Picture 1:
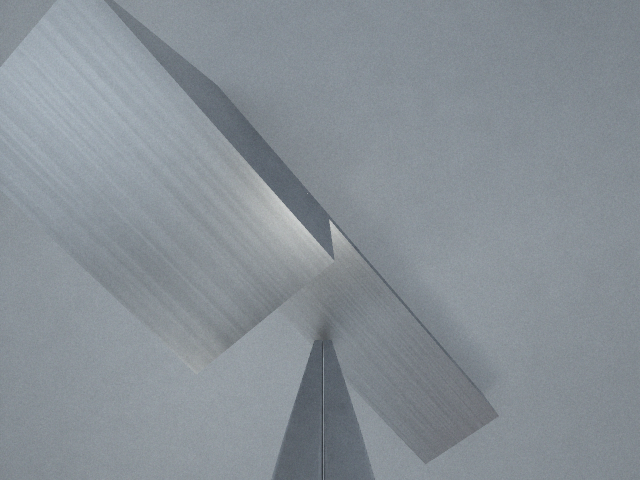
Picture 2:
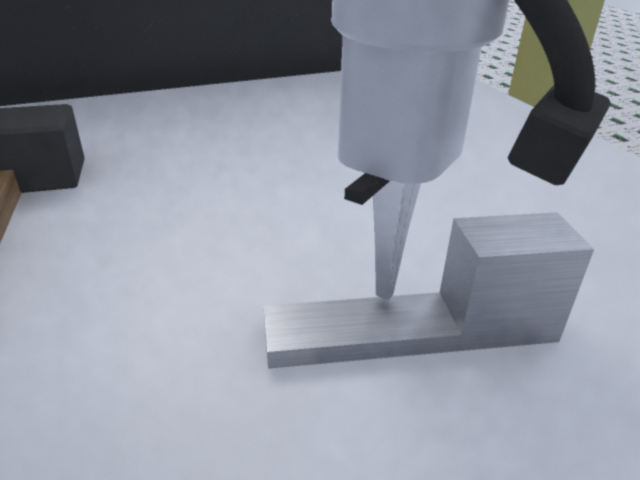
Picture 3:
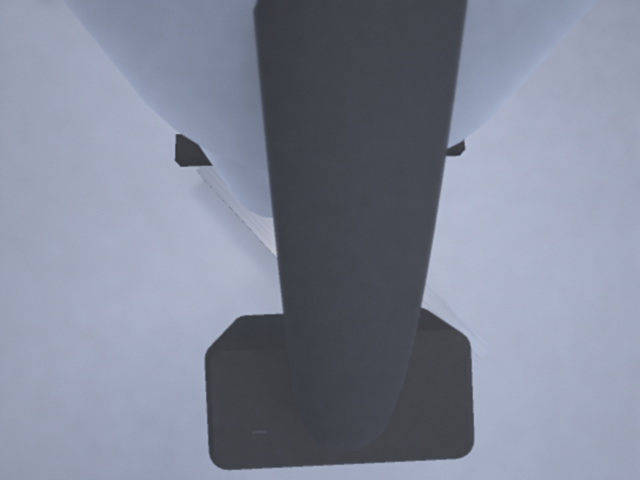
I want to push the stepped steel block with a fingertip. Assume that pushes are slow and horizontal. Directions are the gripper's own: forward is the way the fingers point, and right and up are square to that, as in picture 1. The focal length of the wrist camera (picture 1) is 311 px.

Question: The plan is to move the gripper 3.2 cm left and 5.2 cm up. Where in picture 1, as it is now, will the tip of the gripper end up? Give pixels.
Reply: (224, 207)

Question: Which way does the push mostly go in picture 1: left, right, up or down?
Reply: up

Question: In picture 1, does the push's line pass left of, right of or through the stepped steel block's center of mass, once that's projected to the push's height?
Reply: Left of it

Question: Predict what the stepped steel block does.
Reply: It slides, and turns clockwise by about 15° (seen from above).
